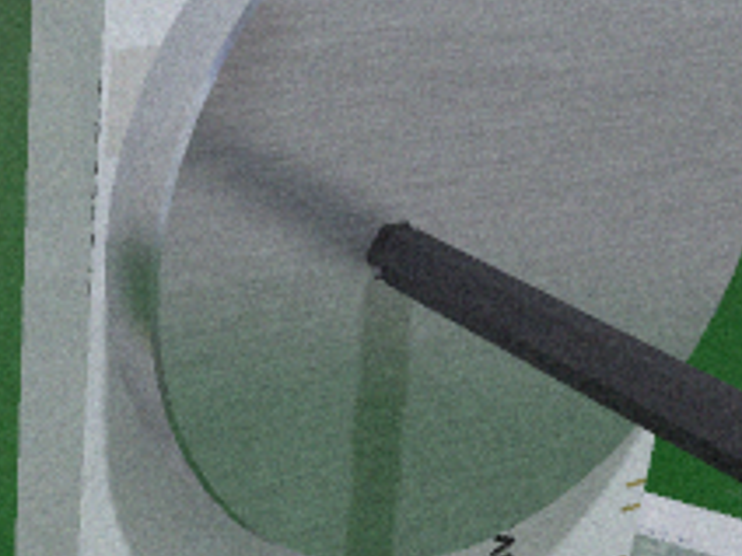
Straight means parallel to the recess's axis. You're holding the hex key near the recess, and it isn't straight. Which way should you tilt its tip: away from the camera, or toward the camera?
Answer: toward
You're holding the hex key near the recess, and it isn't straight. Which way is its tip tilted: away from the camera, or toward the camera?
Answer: away
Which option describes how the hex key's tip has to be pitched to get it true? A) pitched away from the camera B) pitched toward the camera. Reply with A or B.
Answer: B
